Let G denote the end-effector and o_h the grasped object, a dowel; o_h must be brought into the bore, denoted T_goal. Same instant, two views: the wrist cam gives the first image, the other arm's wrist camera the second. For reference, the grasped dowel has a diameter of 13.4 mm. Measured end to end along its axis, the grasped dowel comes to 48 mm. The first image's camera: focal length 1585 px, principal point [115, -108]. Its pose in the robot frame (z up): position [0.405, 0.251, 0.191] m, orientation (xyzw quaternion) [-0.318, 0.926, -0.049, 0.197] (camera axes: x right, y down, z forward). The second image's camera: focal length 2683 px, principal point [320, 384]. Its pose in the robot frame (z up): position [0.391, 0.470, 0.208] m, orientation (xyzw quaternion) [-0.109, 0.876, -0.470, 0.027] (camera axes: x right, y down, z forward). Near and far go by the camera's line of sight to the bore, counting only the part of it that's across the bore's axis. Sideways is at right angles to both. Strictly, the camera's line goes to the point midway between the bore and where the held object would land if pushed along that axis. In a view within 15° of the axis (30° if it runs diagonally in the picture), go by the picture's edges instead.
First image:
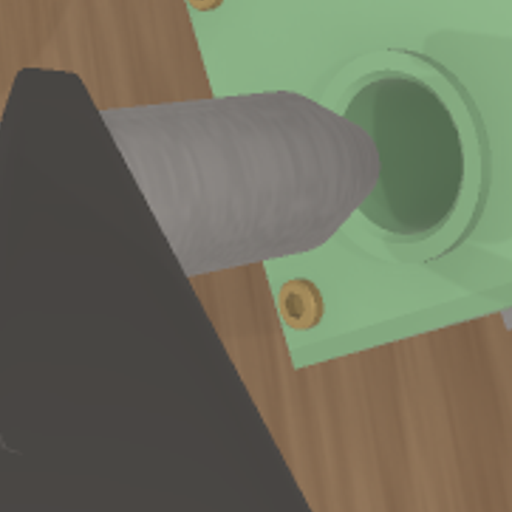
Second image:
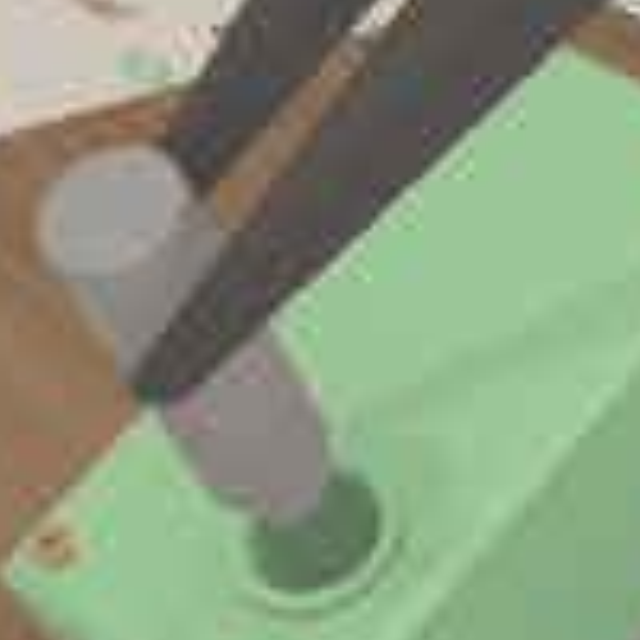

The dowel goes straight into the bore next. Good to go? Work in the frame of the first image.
Yes. It's lined up and straight, so slide it straight in.
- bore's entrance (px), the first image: [392, 156]
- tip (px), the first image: [349, 161]
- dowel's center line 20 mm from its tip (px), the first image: [185, 187]
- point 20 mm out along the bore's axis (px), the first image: [238, 180]
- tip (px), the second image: [291, 494]
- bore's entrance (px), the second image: [310, 526]
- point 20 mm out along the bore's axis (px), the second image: [243, 420]
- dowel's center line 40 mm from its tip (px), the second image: [142, 260]
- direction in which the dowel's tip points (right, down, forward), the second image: [0.31, 0.54, 0.78]
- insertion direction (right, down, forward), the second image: [0.31, 0.54, 0.78]
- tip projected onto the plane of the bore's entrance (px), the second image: [310, 525]
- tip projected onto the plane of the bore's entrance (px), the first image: [392, 154]
